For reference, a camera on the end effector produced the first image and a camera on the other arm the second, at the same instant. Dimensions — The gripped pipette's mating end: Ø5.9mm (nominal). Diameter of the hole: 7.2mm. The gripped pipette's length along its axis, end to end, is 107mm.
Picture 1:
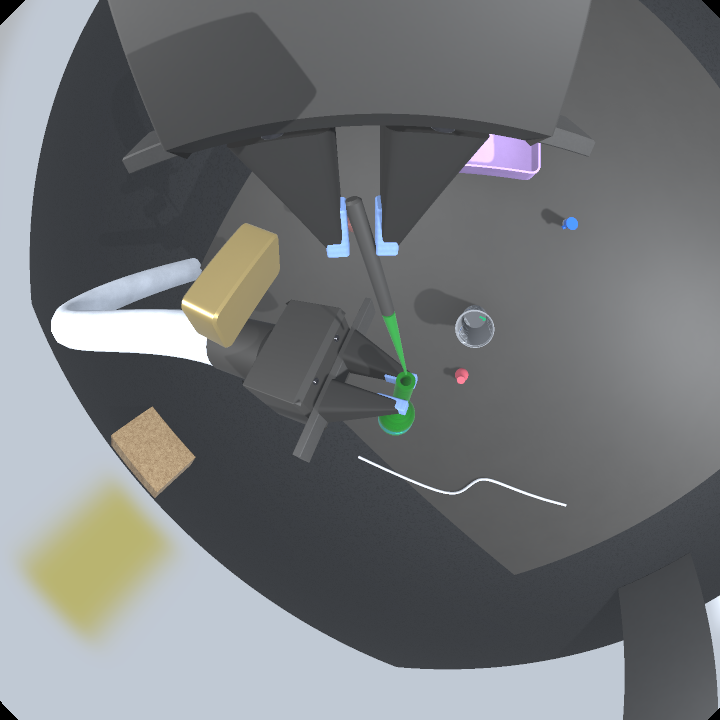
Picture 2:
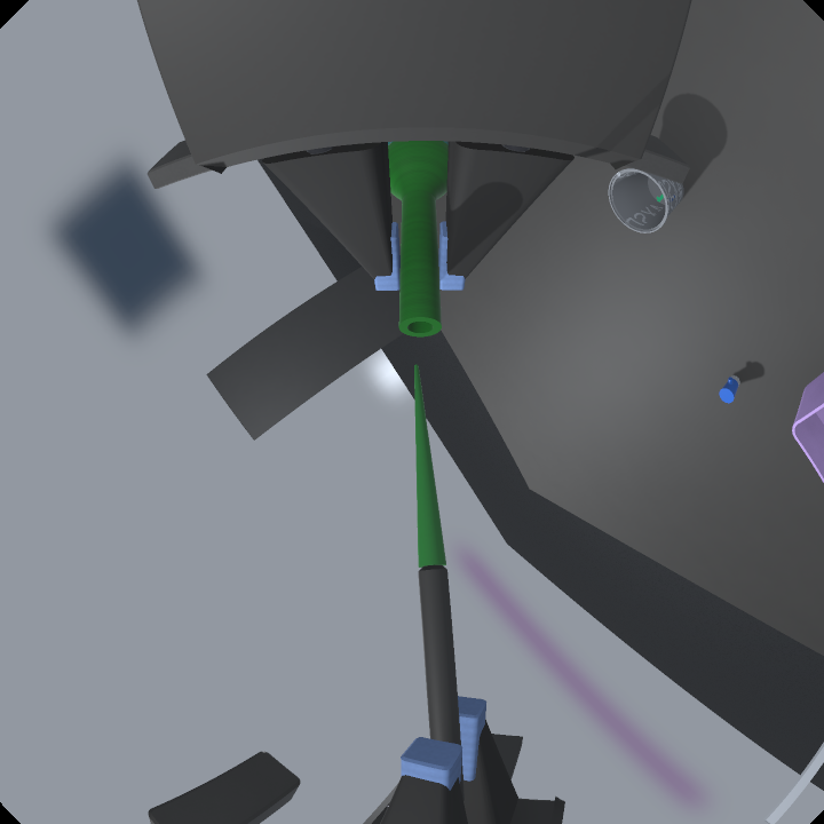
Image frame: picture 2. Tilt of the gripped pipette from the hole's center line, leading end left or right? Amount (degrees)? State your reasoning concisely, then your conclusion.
Leading end at (416, 366)
50 mm back along its center line: (432, 561)
If it were straight, that would be at (416, 559)
The difference has a component of 14.2 px right
At about 4.43 px/mm, that's 14.2 / 4.43 = 3.2 mm
Its rear end leans asin(3.2 / 50) = 4° that way, so its leading end points left
=> Left, 4 degrees
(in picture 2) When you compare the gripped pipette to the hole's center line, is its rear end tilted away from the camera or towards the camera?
Towards
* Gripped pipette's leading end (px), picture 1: (406, 373)
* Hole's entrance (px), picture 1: (405, 380)
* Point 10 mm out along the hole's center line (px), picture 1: (407, 374)
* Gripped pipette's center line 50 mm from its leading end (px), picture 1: (388, 314)
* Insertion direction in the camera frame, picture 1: [0.03, 0.42, 0.91]
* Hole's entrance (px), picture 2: (420, 327)
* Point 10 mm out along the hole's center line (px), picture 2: (420, 360)
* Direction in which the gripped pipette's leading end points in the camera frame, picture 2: [-0.06, -0.86, 0.50]
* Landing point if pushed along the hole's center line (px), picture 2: (416, 326)
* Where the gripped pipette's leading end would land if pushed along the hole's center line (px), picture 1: (404, 381)
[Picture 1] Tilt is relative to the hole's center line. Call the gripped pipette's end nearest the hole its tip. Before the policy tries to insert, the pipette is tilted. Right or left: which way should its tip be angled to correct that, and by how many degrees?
Left, 16 degrees
